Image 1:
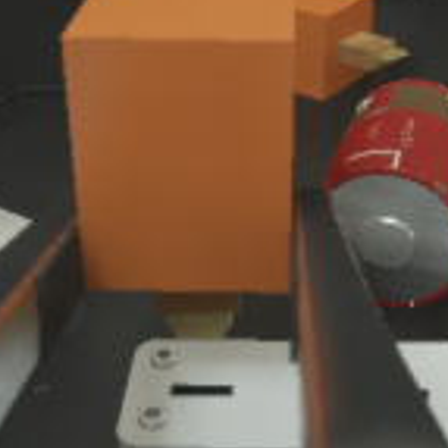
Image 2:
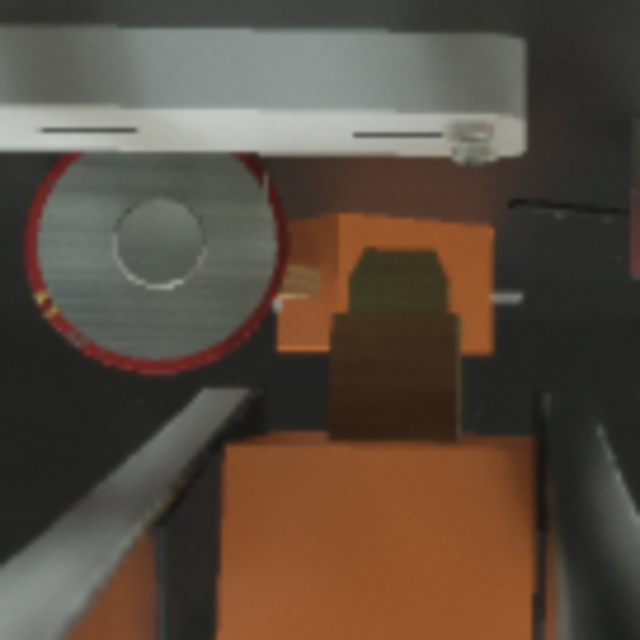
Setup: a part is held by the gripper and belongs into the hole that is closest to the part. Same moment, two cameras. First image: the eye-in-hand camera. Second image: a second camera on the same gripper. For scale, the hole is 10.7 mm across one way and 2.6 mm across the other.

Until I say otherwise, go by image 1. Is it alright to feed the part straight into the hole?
Yes. It's lined up and straight, so push it straight in.
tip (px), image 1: [200, 334]
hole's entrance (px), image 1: [201, 390]
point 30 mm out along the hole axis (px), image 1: [197, 242]
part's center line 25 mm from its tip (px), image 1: [196, 204]
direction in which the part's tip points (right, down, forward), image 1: [-0.02, 0.91, 0.41]
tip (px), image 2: [400, 248]
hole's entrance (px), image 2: [403, 135]
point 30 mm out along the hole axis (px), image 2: [395, 425]
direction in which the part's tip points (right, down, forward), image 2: [0.02, -0.99, 0.11]
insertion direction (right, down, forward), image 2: [0.02, -0.99, 0.11]
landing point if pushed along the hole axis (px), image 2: [403, 135]
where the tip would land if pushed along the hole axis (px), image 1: [201, 390]

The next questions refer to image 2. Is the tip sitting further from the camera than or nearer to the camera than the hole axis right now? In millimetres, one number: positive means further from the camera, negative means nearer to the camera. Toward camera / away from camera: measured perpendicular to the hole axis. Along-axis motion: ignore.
0.0
